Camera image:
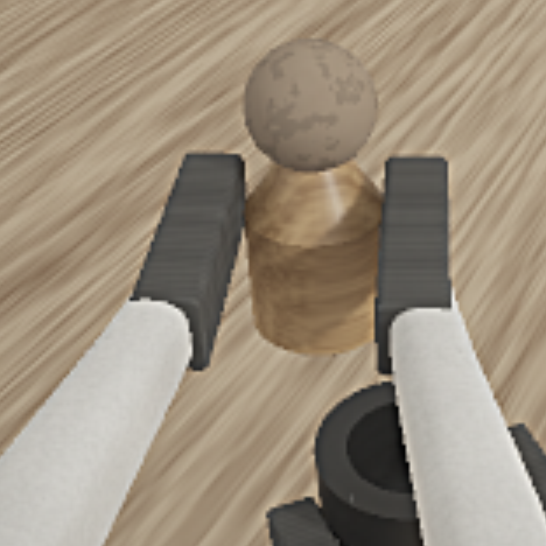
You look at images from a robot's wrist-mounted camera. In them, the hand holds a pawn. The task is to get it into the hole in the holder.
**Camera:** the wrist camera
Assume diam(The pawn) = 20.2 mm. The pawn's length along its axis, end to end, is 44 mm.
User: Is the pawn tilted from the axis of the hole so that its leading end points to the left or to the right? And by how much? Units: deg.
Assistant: Left, 1.1°
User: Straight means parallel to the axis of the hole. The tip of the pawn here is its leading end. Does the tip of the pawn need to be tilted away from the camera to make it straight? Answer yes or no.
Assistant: yes
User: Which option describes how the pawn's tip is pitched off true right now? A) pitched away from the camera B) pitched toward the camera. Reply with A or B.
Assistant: B
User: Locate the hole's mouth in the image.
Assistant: (410, 445)
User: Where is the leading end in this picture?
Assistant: (321, 315)
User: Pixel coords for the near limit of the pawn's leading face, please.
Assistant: (321, 355)
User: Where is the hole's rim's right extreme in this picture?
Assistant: (474, 440)
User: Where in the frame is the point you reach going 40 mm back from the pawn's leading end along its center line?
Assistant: (308, 73)
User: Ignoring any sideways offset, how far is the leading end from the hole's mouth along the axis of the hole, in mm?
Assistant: 29.4 mm
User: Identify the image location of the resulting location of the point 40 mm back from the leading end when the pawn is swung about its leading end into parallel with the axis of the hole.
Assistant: (302, 86)
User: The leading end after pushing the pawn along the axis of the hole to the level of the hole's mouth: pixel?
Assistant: (333, 445)
